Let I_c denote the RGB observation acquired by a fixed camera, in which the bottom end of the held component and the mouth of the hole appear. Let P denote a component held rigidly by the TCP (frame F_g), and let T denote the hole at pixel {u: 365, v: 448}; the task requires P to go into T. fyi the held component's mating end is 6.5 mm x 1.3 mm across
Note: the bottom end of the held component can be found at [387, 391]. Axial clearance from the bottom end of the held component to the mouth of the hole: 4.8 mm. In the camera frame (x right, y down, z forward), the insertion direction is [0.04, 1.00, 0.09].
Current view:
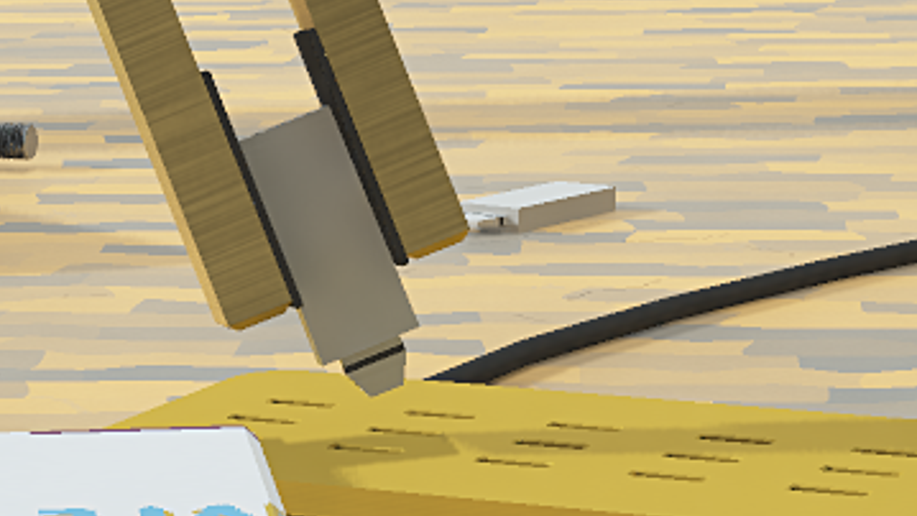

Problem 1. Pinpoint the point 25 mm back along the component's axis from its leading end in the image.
[294, 160]
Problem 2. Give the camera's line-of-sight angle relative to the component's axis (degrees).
84 deg
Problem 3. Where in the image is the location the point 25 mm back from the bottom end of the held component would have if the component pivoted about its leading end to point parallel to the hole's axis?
[380, 145]
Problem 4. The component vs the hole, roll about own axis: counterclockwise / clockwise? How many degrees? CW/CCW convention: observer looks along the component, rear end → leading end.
Counterclockwise, 36 deg
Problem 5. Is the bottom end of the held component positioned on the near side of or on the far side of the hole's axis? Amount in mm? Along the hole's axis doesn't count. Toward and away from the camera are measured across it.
Far side, 4.8 mm
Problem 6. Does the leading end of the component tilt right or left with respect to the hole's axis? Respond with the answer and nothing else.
Right
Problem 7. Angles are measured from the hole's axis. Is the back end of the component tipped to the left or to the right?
left
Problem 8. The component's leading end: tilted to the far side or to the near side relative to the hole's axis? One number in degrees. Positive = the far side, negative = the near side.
-5
